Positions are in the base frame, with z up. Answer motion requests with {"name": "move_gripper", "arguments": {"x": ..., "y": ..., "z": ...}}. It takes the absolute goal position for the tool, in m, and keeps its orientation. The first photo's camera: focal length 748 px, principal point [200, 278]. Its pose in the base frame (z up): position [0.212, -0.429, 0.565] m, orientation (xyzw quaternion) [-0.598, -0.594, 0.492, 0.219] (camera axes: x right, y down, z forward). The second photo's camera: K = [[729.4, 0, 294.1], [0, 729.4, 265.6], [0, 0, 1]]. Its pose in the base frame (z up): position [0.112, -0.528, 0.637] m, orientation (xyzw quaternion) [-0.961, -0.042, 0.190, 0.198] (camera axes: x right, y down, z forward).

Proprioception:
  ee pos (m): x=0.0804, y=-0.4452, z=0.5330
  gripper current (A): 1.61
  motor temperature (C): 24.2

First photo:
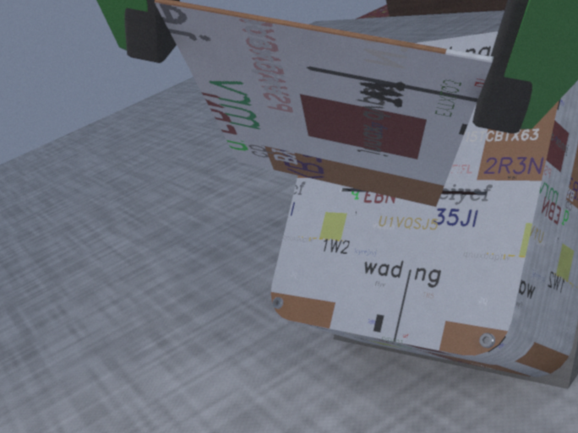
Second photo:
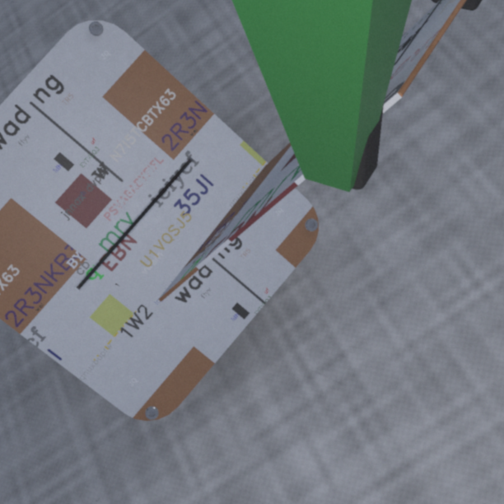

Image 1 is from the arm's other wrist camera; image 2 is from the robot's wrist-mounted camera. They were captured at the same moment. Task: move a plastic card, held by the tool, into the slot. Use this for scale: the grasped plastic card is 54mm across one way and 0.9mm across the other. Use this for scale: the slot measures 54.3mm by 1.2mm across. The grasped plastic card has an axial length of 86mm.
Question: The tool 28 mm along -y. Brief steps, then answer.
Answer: Now at x=0.0804, y=-0.4452, z=0.5330
Move by x=0.0000, y=-0.0280, z=0.0000
x: 0.0804 + 0.0000 = 0.0804
y: -0.4452 - 0.0280 = -0.4732
z: 0.5330 + 0.0000 = 0.5330
=> {"name": "move_gripper", "arguments": {"x": 0.0804, "y": -0.4732, "z": 0.5330}}
